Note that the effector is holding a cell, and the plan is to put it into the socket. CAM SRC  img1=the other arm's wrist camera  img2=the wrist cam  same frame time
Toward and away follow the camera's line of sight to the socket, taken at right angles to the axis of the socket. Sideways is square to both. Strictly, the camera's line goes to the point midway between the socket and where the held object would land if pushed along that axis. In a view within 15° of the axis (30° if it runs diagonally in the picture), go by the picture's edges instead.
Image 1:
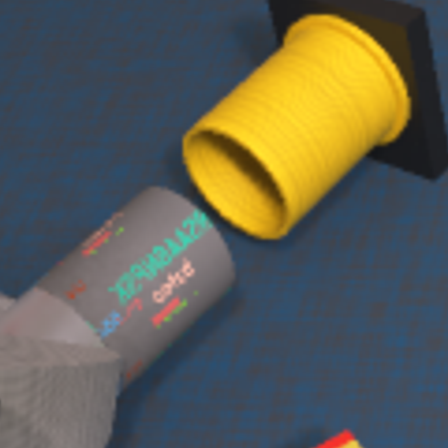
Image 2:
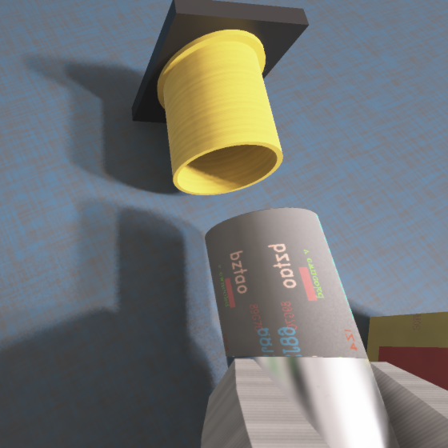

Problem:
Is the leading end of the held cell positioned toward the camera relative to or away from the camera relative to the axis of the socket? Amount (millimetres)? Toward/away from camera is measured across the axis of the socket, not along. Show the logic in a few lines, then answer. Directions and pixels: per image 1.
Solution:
Image 1: tip at (186, 240), socket at (235, 183)
Image 2: tip at (256, 229), socket at (224, 172)
Let g be the gap along the axis, d the offset away from image 1's camera, and s the offset downward in image 1
s ≈ 1.3 mm
In image 1 it looks 14.7 mm out along the axis: 0.88 g + 0.47 d = 14.7
In image 2 it looks 5.2 mm across the axis (right is positive): -0.98 d + 0.17 s = 5.2
Solving: g = 19.4 mm, d = -5.1 mm
=> Toward, 5.1 mm
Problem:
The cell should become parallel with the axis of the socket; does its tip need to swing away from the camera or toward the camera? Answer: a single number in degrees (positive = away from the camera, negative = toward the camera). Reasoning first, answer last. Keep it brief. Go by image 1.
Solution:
Tip at (186, 240)
30 mm back along its center line: (80, 336)
If it were straight, that would be at (83, 343)
The difference has a component of 2.4 px toward the camera
At about 1.84 px/mm, that's 2.4 / 1.84 = 1.3 mm
Its tail end leans asin(1.3 / 30) = 2° that way, so its tip points away from the camera
=> -2
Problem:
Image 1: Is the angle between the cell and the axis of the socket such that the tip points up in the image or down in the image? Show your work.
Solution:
Tip at (186, 240)
30 mm back along its center line: (80, 336)
If it were straight, that would be at (83, 343)
The difference has a component of 7.0 px up in the image
At about 5.34 px/mm, that's 7.0 / 5.34 = 1.3 mm
Its tail end leans asin(1.3 / 30) = 2° that way, so its tip points down in the image
=> Down
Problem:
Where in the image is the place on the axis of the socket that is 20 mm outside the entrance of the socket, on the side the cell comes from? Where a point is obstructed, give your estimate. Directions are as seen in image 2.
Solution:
(235, 234)
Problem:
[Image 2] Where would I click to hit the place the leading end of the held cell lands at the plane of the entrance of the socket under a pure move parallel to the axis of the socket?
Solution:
(243, 168)
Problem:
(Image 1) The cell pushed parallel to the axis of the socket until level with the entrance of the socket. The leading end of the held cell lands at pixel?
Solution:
(248, 179)
